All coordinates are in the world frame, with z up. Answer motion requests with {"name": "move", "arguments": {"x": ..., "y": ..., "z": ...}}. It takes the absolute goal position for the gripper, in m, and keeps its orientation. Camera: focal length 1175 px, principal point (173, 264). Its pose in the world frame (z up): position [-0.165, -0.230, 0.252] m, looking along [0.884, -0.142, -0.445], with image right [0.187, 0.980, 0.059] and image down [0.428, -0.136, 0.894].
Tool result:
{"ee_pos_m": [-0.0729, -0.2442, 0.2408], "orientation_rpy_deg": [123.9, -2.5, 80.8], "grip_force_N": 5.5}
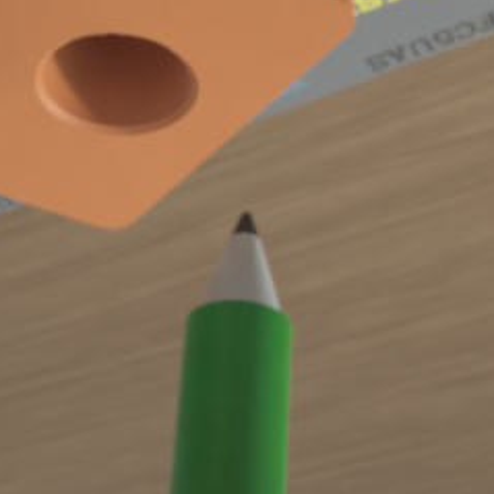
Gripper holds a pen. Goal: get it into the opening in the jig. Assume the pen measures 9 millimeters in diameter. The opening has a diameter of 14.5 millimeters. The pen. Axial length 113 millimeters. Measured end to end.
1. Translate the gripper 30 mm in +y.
{"name": "move", "arguments": {"x": -0.0729, "y": -0.2142, "z": 0.2408}}

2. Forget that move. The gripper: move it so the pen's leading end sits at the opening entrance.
{"name": "move", "arguments": {"x": -0.0739, "y": -0.2553, "z": 0.2256}}
